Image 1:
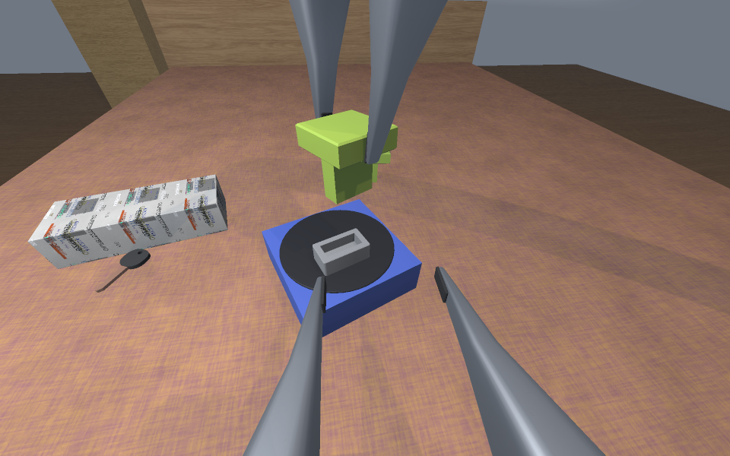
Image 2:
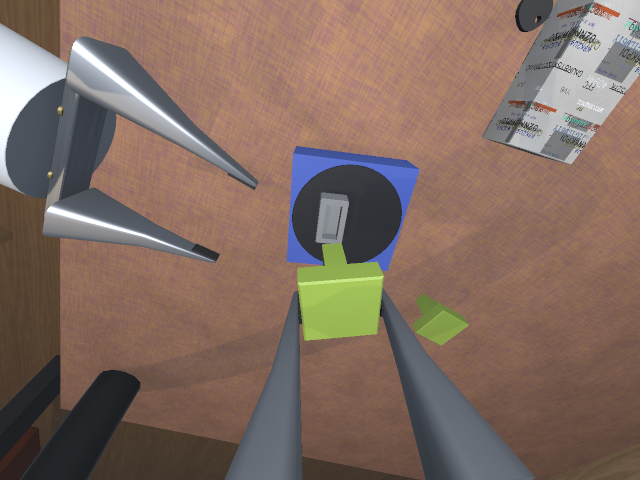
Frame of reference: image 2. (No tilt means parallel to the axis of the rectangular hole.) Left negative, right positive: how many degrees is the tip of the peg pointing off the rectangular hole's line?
-3.2°

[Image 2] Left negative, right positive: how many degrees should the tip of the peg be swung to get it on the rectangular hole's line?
3.2°

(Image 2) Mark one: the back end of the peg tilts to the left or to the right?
right

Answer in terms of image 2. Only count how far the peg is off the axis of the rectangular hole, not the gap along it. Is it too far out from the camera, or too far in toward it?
Too far out from the camera, 7 mm.

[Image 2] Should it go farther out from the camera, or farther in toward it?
Farther in toward the camera, 7 mm.

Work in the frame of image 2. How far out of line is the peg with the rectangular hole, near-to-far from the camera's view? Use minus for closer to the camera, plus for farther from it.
+7 mm

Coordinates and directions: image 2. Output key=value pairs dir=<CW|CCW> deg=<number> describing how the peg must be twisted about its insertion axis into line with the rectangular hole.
dir=CW deg=9.4

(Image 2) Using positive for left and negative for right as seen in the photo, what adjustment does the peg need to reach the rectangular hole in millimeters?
-2 mm

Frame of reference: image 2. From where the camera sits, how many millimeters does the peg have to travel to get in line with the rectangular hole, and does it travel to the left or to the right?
2 mm, to the right
